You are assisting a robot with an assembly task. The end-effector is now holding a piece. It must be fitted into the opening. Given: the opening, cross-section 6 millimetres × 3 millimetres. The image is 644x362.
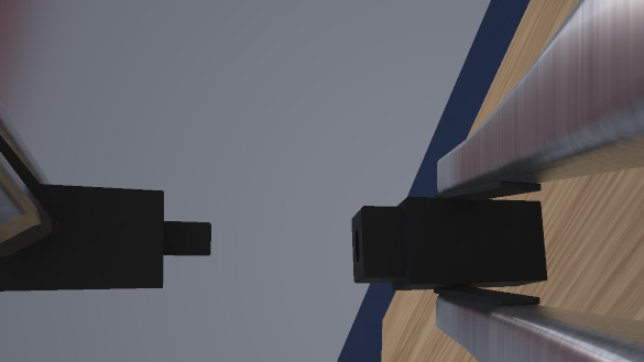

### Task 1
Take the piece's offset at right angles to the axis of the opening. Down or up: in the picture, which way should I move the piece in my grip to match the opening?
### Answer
down

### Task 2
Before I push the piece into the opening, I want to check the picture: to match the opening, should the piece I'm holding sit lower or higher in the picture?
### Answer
lower

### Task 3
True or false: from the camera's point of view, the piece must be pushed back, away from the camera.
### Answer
True

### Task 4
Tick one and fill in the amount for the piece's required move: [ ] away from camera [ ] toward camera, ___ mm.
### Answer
Away from camera, 3.3 mm

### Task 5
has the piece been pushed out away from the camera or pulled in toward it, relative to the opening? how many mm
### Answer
pulled in toward the camera, 3.3 mm

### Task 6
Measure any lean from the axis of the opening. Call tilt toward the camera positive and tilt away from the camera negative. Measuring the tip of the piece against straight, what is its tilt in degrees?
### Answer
-6°

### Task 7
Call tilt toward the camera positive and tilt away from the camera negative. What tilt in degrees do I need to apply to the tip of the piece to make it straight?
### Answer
+6°

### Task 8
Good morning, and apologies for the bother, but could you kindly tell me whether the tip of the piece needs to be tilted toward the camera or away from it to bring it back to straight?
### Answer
Toward
